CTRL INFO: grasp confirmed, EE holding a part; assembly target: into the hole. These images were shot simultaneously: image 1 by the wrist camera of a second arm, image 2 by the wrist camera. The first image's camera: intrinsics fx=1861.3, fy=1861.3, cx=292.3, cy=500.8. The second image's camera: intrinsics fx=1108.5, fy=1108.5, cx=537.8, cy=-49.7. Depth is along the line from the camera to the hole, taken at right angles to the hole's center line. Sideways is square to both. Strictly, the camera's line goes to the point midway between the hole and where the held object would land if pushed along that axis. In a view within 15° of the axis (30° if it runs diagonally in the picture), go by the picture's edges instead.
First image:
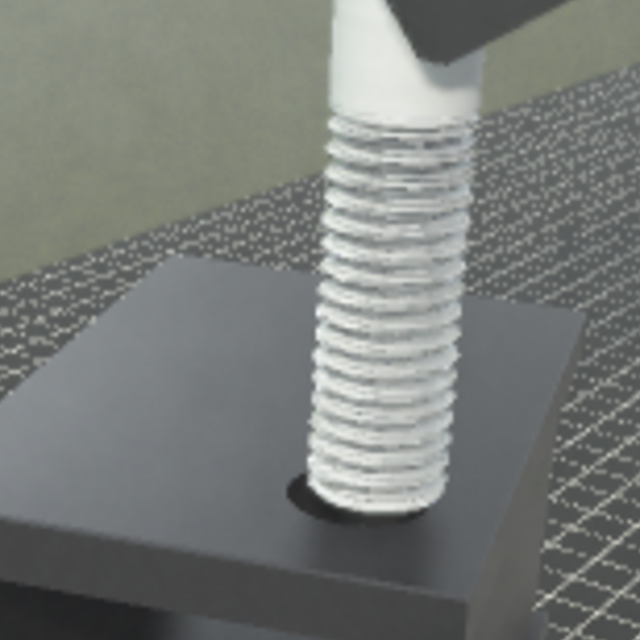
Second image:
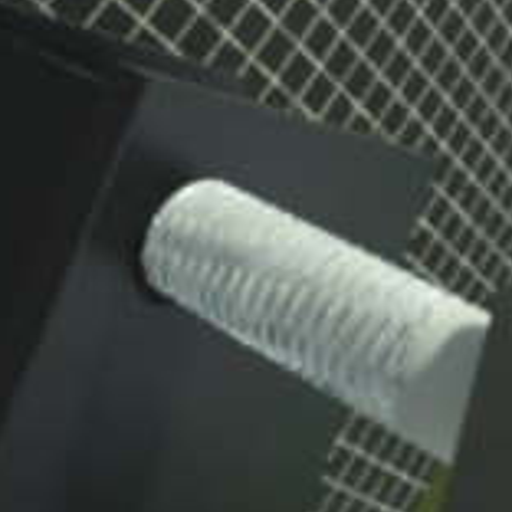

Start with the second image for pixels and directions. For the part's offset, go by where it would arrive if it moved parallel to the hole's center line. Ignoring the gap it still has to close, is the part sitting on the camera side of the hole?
Yes
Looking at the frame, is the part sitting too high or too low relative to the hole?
Too high
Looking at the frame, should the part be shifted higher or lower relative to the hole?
Lower
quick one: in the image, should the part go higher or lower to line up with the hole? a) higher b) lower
b
